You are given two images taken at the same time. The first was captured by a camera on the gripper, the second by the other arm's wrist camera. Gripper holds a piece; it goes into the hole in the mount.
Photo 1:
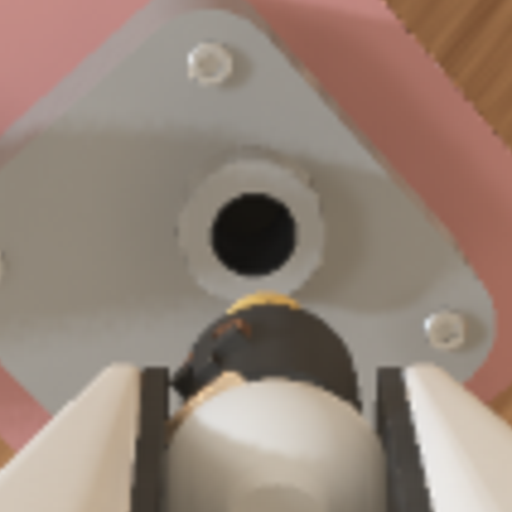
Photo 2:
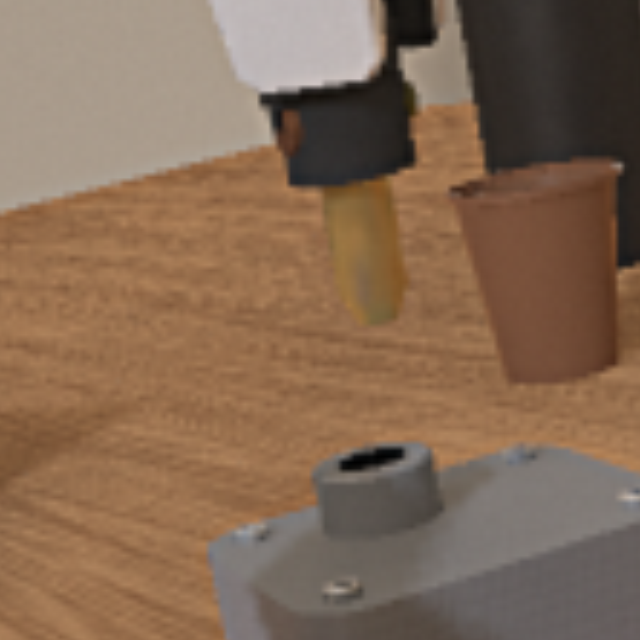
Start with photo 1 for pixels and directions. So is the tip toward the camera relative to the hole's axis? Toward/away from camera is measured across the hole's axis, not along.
no
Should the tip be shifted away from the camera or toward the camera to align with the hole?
toward
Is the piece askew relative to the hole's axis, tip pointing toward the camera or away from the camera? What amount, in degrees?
toward, 1 deg
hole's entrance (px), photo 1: (253, 235)
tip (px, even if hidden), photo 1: (265, 323)
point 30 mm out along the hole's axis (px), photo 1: (280, 328)
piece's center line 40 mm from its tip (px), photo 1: (275, 501)
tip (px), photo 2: (379, 319)
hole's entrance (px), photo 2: (371, 459)
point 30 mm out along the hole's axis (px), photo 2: (320, 188)
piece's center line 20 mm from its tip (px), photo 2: (346, 135)
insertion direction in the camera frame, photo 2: [0.17, 0.97, 0.20]
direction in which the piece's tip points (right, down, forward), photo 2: [0.15, 0.95, 0.26]
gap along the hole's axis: 15.3 mm
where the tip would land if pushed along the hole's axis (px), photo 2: (404, 456)
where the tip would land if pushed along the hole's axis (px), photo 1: (253, 277)
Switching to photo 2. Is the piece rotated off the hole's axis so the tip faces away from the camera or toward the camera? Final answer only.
away
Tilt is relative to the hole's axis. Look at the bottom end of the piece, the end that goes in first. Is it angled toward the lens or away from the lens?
away
